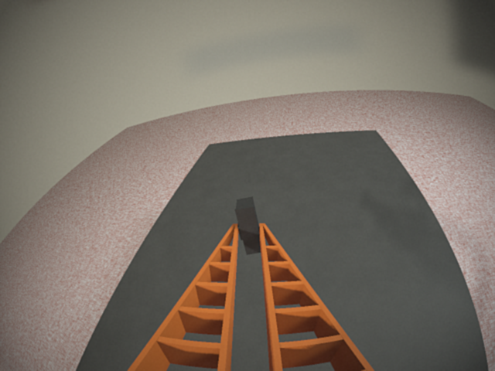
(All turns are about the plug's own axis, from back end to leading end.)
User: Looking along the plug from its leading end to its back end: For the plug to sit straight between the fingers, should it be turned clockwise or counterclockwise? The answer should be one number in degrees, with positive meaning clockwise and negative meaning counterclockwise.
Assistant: -11

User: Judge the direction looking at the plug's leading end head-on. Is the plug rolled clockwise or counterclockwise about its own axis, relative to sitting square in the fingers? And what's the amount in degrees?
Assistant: 11° clockwise

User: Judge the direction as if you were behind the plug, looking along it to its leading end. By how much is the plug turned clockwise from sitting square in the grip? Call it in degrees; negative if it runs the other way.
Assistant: -11

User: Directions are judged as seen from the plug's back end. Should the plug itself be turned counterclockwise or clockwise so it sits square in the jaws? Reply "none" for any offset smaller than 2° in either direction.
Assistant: Clockwise
